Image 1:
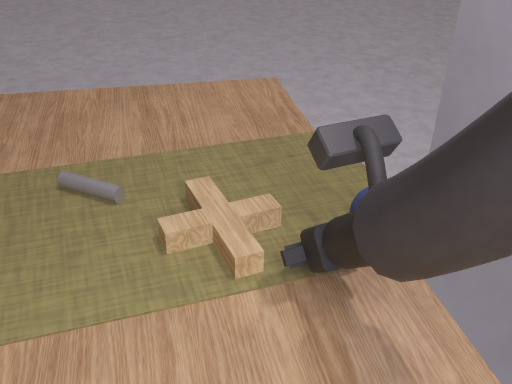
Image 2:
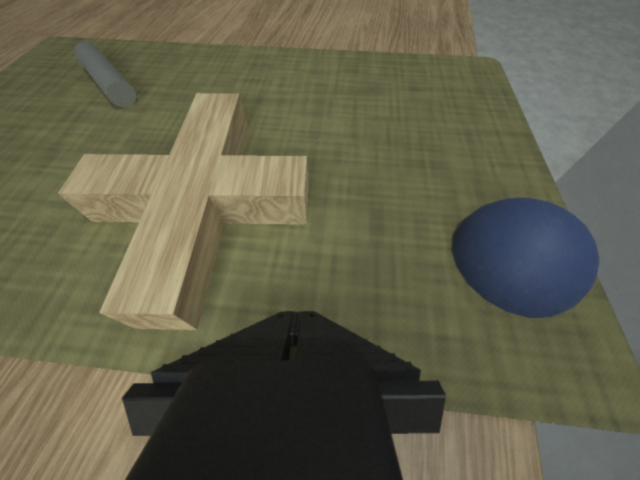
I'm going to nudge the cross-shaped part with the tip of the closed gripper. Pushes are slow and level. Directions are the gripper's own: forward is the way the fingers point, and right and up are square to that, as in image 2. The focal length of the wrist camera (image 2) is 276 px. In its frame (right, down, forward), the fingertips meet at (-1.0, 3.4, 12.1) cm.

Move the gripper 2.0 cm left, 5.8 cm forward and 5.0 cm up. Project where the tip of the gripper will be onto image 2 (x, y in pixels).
(268, 186)

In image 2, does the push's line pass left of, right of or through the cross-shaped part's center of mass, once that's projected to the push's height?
Right of it

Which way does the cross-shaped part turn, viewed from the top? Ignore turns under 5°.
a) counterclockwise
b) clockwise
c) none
a
